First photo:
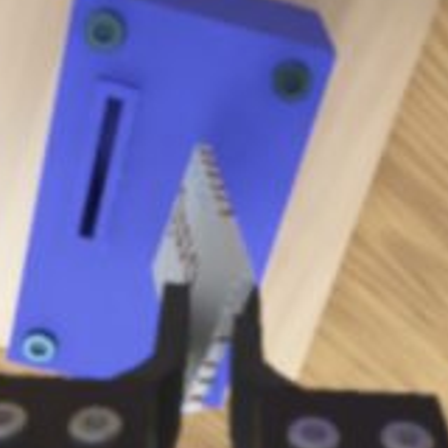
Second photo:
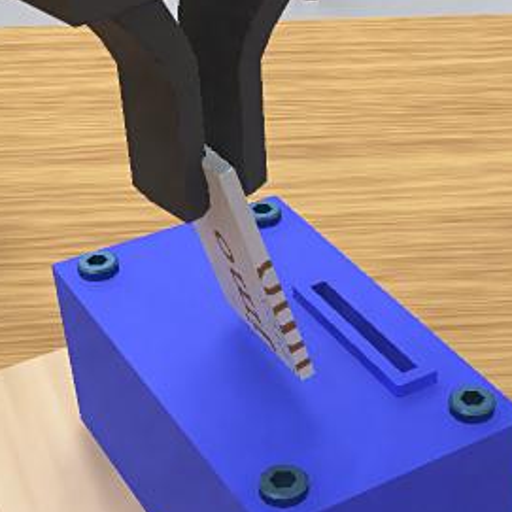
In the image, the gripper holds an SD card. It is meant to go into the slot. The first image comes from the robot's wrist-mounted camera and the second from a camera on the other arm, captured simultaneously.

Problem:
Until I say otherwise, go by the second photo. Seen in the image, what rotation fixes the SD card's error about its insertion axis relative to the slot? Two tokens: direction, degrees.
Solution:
anticlockwise 3

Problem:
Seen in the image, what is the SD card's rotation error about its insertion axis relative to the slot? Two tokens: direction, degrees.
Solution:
clockwise 3

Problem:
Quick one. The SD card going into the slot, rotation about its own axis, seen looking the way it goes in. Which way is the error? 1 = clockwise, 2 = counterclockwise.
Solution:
1

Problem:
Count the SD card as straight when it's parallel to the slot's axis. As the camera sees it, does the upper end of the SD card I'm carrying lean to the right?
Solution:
No

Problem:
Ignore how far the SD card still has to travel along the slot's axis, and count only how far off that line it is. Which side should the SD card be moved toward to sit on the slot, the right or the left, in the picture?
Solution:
right

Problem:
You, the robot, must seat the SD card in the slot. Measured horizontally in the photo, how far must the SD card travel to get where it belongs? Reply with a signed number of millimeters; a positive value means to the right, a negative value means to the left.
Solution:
+12.8 mm

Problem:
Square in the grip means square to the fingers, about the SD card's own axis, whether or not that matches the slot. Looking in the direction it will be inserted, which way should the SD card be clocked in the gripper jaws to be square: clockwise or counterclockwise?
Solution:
Counterclockwise

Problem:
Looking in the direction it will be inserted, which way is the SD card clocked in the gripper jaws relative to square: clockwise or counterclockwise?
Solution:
Clockwise

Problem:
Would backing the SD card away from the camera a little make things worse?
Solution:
No

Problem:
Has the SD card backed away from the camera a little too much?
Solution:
No

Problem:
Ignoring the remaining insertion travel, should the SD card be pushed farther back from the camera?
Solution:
Yes.
